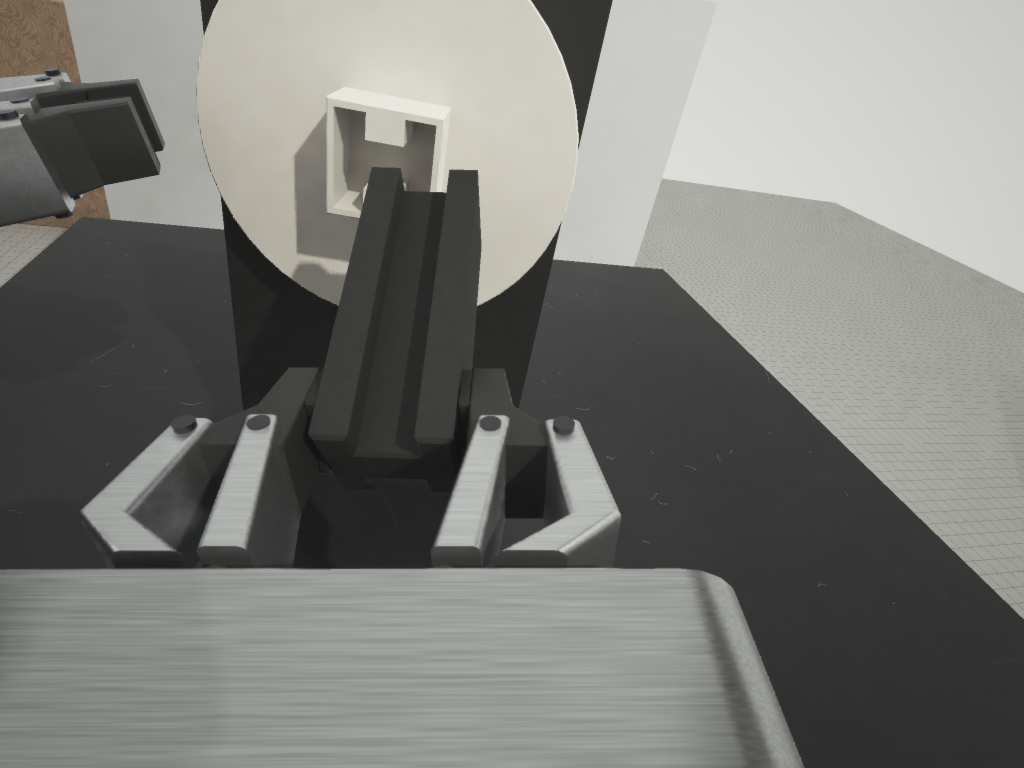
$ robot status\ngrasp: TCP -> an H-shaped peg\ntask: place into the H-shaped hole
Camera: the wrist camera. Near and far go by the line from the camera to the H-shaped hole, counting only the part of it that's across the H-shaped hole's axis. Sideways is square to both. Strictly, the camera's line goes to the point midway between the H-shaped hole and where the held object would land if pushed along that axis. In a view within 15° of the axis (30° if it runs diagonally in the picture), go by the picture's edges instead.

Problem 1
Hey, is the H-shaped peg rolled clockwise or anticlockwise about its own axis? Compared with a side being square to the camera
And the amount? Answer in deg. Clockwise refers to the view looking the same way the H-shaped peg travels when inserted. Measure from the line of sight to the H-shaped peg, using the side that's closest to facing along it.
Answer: 13 deg anticlockwise
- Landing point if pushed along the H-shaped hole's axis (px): (437, 191)
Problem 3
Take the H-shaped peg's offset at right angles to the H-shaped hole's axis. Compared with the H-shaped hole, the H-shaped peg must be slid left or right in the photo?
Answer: Left
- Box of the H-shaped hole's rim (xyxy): [333, 108, 435, 222]
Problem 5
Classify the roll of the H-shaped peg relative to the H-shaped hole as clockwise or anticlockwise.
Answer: Anticlockwise
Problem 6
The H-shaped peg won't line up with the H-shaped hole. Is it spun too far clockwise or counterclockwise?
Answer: It's spun 9° too far counterclockwise.
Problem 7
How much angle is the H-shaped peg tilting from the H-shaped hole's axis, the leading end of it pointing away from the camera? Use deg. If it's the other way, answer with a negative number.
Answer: -23
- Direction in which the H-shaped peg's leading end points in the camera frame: [0.03, -0.86, 0.52]
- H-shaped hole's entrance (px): (383, 168)
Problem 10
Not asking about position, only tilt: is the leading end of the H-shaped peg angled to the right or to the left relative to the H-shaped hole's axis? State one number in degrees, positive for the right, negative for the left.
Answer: -11
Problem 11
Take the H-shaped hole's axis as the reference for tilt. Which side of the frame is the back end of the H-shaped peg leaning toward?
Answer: Right
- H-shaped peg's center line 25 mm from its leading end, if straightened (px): (421, 234)
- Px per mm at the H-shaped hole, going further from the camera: 2.9
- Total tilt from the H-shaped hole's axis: 25 deg
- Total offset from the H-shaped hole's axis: 20 mm
